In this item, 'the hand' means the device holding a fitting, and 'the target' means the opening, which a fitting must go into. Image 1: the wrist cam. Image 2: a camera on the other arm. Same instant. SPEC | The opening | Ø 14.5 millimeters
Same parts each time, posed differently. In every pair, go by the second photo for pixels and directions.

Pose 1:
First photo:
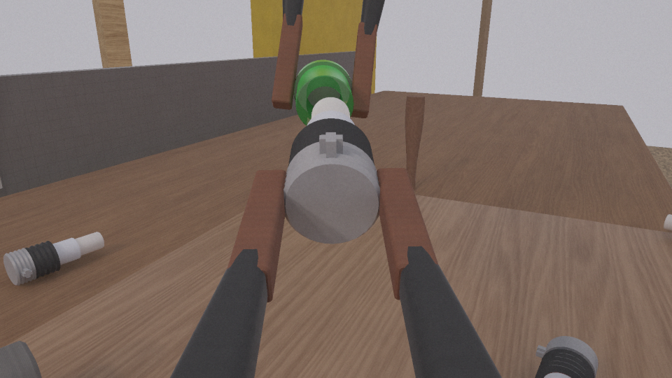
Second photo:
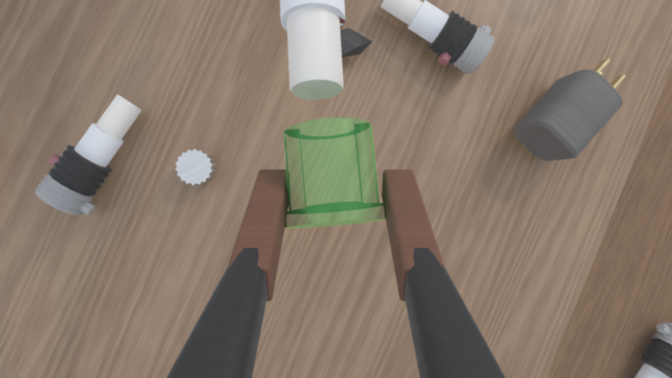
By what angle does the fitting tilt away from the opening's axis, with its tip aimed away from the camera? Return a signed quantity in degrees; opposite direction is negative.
-3

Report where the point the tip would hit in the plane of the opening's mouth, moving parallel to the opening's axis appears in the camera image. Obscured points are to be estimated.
(320, 130)

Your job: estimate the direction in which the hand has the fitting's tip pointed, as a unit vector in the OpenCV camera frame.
[0.06, 0.98, -0.17]

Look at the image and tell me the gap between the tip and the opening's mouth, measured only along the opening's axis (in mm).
10.7

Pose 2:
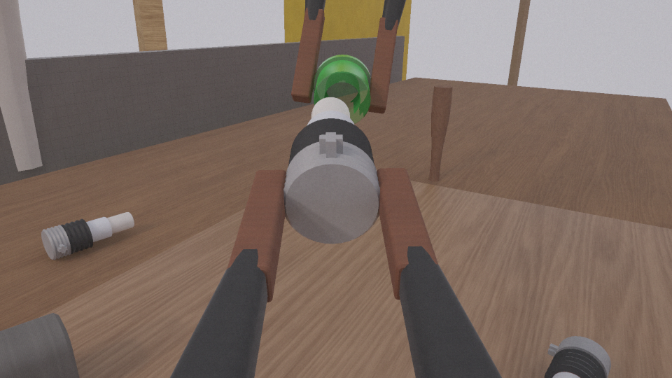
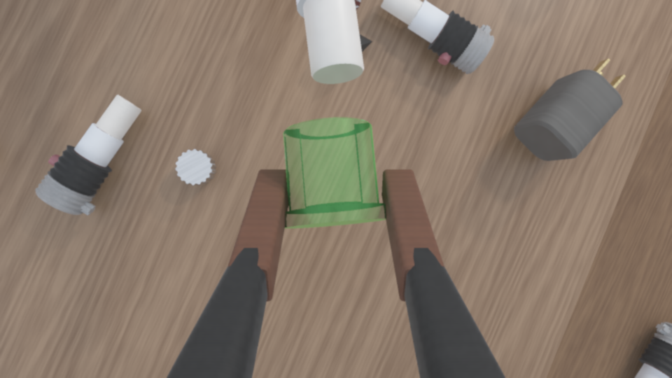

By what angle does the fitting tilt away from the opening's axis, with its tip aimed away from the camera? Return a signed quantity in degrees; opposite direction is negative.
-1

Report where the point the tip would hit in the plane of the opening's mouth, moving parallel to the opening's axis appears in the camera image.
(342, 129)

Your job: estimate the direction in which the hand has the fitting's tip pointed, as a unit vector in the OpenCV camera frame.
[0.12, 0.98, -0.13]

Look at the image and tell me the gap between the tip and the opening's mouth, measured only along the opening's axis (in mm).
14.8
